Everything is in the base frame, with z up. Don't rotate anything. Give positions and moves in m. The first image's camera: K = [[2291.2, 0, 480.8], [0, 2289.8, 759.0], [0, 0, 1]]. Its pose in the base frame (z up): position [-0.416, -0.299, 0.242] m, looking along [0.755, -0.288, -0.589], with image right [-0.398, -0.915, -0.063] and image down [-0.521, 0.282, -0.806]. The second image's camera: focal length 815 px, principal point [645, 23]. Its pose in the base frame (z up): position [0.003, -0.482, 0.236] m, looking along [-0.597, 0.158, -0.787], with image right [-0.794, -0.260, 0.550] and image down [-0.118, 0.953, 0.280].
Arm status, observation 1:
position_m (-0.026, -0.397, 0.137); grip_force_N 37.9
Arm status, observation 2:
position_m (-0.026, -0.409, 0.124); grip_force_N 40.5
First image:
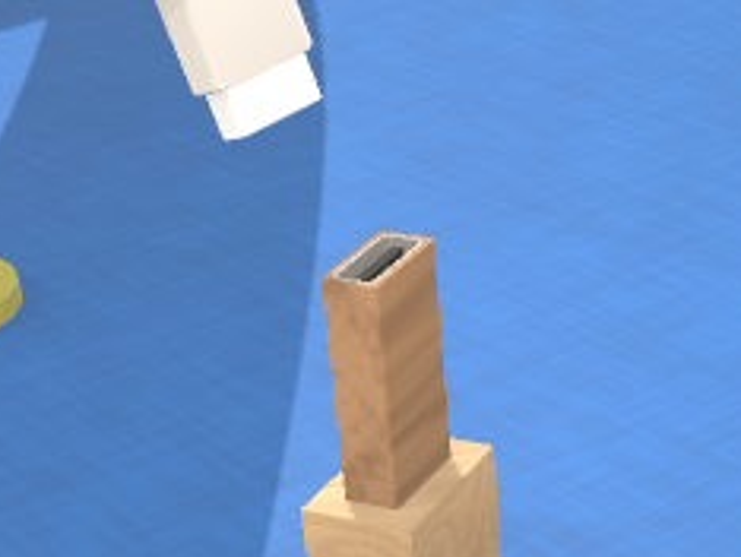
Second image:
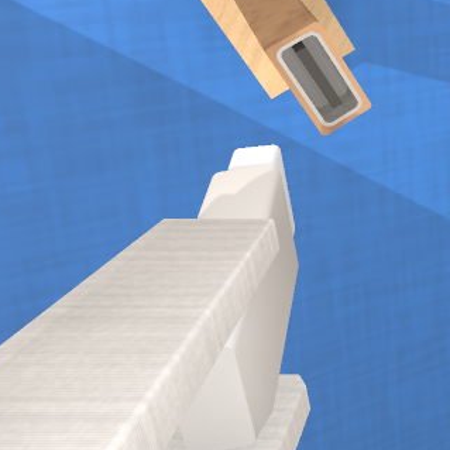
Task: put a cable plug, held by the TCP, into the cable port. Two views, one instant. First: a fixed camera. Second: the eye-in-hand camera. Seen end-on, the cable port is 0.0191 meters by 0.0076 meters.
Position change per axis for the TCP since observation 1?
(0.000, -0.012, -0.013)
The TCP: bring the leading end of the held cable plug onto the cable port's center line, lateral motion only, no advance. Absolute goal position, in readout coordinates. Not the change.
(-0.039, -0.422, 0.124)
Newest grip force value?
40.5 N
